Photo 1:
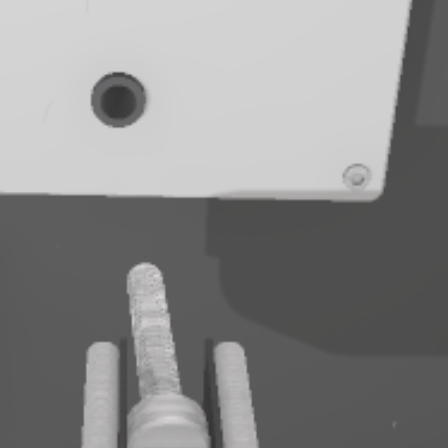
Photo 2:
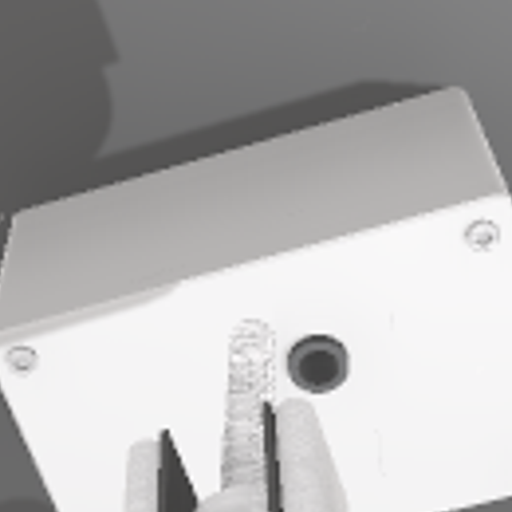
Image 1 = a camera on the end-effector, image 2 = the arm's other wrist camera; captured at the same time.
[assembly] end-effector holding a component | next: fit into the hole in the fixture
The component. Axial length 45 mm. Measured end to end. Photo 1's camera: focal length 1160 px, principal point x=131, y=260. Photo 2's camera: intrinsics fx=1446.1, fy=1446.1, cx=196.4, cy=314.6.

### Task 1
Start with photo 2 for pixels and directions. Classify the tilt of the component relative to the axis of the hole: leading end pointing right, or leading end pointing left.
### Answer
right
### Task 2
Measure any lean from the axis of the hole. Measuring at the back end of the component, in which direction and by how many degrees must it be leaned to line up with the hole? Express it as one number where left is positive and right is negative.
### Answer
-4°
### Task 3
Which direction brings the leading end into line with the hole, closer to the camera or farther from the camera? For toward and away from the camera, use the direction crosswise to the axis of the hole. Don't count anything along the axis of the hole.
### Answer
farther
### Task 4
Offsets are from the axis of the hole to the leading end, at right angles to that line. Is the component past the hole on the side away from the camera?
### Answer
No
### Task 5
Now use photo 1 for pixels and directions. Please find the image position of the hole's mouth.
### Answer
x=118, y=102
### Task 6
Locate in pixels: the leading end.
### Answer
x=144, y=277
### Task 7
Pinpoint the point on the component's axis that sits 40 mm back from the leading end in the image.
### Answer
x=165, y=428
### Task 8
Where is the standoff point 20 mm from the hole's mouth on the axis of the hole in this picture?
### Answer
x=117, y=151
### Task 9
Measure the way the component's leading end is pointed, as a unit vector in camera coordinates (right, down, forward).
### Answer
[-0.06, -0.51, 0.86]
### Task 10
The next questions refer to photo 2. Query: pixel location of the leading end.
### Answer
x=252, y=336
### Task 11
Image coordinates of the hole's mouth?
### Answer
x=318, y=367
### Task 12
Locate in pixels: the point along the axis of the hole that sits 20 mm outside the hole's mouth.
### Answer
x=329, y=443
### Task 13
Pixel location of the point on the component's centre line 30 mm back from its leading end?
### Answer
x=245, y=474
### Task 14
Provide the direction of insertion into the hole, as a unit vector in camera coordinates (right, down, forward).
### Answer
[0.00, -0.51, 0.86]
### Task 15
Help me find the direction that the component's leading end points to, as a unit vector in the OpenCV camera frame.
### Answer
[0.06, -0.52, 0.85]
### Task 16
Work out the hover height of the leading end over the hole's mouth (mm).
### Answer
22 mm
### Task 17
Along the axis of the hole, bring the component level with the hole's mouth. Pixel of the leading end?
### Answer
x=247, y=257
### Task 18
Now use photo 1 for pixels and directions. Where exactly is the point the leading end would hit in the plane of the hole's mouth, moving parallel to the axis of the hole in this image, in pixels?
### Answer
x=143, y=214
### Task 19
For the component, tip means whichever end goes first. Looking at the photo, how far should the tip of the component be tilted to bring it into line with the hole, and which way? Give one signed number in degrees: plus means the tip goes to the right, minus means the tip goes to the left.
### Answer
4°
